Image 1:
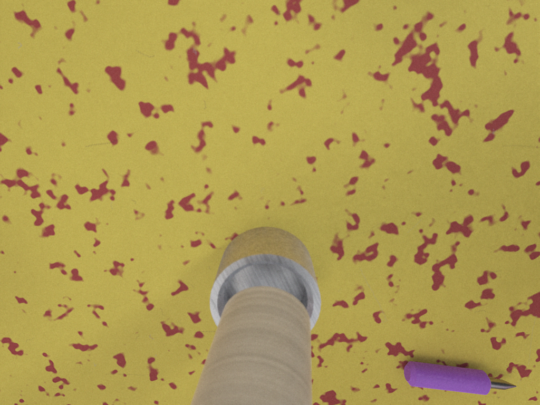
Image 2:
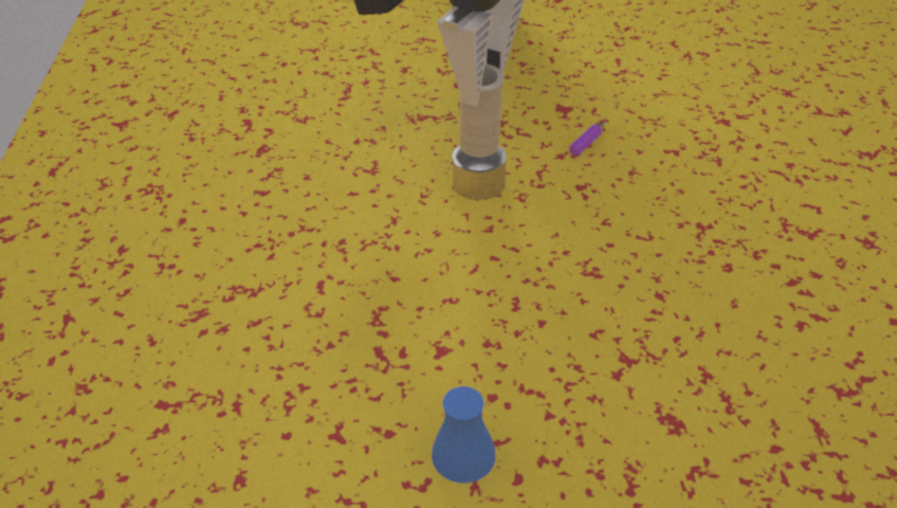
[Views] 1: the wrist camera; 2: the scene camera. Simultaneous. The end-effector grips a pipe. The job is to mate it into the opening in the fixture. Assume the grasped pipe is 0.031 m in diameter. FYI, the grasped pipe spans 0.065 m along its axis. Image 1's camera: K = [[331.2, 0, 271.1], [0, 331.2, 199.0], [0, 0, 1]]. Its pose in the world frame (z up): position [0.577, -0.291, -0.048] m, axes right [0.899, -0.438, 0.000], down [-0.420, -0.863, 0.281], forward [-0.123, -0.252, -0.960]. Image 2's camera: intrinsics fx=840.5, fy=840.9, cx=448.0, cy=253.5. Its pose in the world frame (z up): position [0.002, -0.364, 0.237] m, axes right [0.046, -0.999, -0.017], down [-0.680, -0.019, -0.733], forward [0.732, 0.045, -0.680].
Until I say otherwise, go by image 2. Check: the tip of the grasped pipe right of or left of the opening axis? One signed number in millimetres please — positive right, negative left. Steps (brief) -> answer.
Leading end at (479, 143), opening at (479, 156)
Gap along the axis ≈ 11.7 mm
Pushed straight in, it lands at (479, 155)
Its miss has a component of 0.2 px left
Scale that way ≈ 1.27 px/mm
Offset = 0.2 / 1.27 = 0.2 mm
Final answer: -0.2
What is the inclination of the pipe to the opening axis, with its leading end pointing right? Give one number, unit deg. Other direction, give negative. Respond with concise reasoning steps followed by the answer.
Leading end at (479, 143)
50 mm back along its center line: (481, 92)
If it were straight, that would be at (479, 88)
The difference has a component of 1.8 px right
At about 1.36 px/mm, that's 1.8 / 1.36 = 1.3 mm
Its back end leans asin(1.3 / 50) = 1° that way, so its leading end points left
Final answer: -1
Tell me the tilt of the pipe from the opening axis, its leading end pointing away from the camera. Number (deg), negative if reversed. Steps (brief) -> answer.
If it were straight, the pipe would be seen about 55° from end-on
It's seen about 48° from end-on
Its back end leans 55 - 48 = 7° toward the camera, so its leading end points away from the camera
Final answer: 7
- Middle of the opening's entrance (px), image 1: (265, 304)
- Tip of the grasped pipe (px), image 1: (265, 323)
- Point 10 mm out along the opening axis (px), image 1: (264, 321)
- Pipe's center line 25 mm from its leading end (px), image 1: (255, 386)
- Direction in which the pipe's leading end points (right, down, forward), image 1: [0.10, -0.35, 0.93]
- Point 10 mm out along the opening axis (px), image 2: (479, 145)
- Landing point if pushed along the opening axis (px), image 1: (266, 304)
